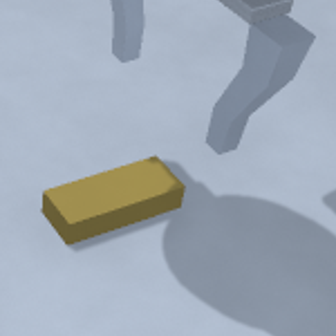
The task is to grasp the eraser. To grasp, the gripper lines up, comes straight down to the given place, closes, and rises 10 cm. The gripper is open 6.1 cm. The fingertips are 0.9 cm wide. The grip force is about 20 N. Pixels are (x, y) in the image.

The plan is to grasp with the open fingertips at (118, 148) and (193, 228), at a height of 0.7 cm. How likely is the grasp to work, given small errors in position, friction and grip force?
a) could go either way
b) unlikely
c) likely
c
